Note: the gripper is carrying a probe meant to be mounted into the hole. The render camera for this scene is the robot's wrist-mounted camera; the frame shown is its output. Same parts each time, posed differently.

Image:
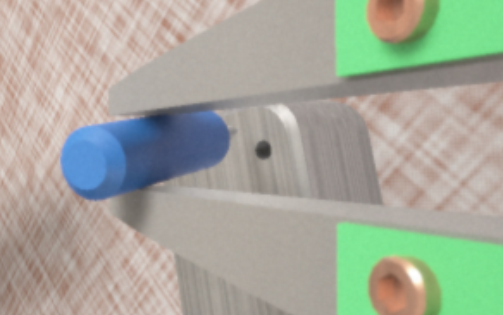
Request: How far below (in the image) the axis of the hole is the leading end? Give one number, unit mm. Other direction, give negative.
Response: -4.1
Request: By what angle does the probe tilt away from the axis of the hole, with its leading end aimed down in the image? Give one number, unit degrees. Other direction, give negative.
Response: -6.1
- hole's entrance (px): (263, 150)
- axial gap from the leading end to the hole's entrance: 3.7 mm

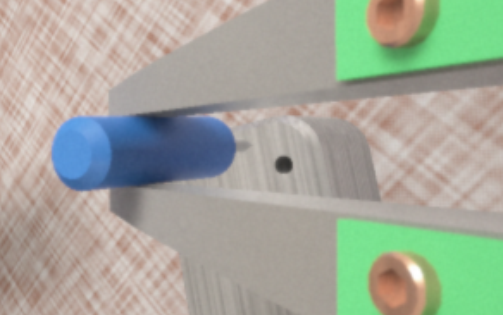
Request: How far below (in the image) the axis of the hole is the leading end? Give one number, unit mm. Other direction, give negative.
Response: -4.2
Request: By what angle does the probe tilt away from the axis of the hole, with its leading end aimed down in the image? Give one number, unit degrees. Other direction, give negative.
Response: -1.7
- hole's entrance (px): (283, 164)
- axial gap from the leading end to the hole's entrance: 11.9 mm

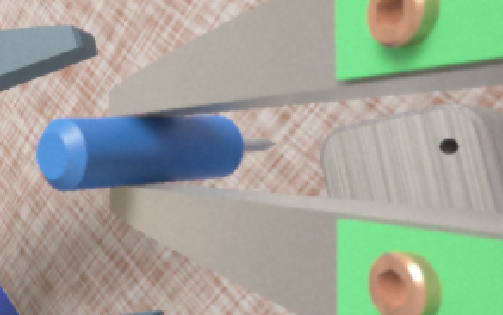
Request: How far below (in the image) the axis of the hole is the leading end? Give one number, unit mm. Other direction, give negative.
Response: -0.5
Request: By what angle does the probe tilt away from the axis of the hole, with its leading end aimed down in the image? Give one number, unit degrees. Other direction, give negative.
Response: -2.0
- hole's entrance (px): (449, 146)
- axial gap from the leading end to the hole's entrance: 65.1 mm

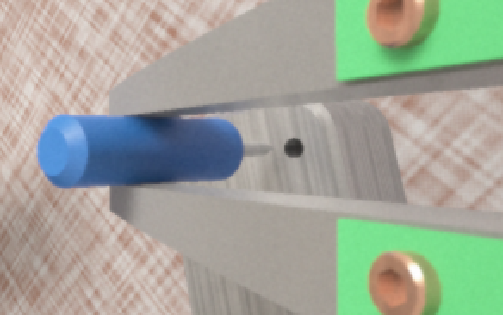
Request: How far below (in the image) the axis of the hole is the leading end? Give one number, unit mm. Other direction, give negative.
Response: 0.1
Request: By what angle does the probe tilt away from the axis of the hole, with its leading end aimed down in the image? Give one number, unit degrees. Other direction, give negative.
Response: -0.3
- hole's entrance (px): (293, 148)
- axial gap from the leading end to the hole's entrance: 0.8 mm

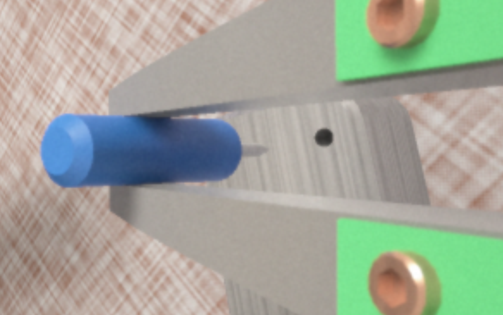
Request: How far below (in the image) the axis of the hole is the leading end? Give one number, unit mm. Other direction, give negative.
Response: 2.5
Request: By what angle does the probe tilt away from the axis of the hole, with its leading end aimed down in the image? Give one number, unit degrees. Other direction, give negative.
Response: 0.0
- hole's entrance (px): (324, 137)
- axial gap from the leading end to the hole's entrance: 18.0 mm

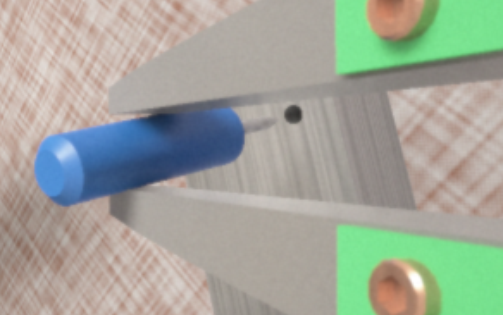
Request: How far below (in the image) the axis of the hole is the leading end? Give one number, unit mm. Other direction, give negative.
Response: 0.8
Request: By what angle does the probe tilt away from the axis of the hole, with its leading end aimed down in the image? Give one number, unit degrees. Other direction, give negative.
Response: -5.9
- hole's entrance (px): (293, 114)
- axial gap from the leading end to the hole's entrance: 9.4 mm

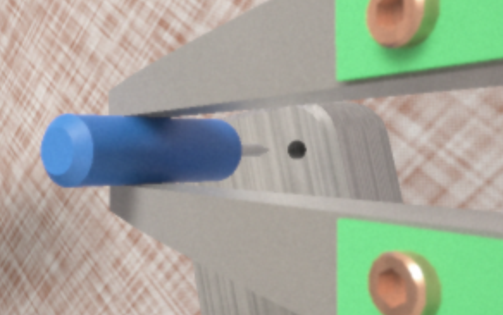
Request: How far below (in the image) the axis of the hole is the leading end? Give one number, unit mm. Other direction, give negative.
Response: 0.0
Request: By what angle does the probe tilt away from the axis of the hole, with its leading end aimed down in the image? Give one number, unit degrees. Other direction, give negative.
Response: 0.0
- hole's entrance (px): (296, 149)
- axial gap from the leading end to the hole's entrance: 9.7 mm

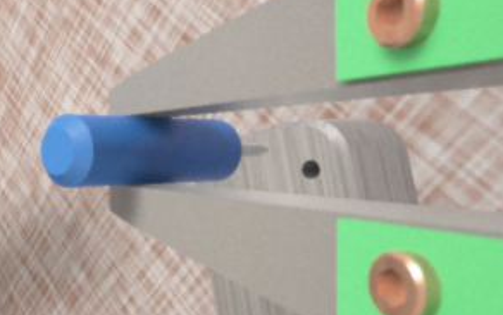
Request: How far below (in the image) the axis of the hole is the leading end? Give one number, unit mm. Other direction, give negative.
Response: -4.1
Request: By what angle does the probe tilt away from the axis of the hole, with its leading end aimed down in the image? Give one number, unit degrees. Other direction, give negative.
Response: 0.0
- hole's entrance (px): (310, 169)
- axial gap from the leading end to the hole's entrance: 12.6 mm
